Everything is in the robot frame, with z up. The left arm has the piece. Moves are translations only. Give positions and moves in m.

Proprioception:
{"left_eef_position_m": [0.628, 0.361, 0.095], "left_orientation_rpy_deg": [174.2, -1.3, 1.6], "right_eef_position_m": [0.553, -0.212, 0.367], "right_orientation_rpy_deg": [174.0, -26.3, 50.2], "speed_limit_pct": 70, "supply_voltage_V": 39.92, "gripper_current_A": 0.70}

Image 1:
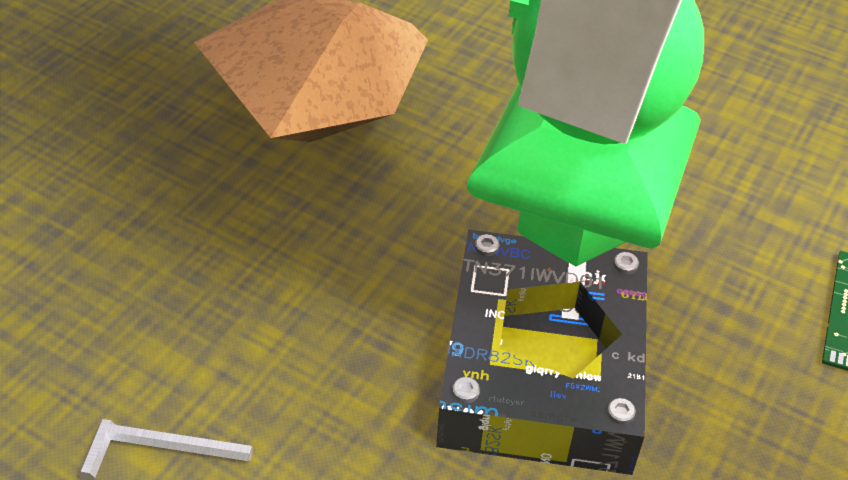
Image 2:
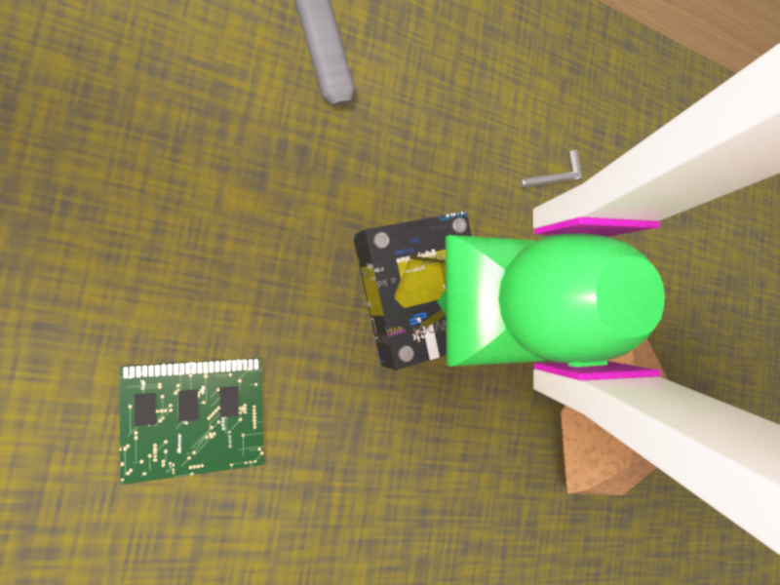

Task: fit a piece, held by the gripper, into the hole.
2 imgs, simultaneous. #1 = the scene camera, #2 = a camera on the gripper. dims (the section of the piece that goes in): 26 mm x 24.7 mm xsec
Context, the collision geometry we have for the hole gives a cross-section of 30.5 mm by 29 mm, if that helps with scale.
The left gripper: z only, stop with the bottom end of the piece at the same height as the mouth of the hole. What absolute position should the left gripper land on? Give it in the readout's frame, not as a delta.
[0.628, 0.361, 0.065]
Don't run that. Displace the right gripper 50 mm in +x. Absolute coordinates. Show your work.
Now at [0.553, -0.212, 0.367]
Move by [0.050, 0.000, 0.000]
x: 0.553 + 0.050 = 0.603
y: -0.212 + 0.000 = -0.212
z: 0.367 + 0.000 = 0.367
Answer: [0.603, -0.212, 0.367]
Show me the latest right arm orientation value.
[174.0, -26.3, 50.2]
